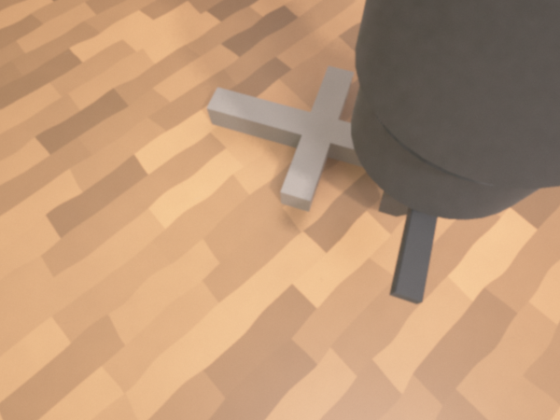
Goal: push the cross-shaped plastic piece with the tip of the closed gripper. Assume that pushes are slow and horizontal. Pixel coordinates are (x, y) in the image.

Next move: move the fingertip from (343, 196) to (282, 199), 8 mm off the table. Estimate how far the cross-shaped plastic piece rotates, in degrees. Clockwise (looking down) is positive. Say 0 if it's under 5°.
18
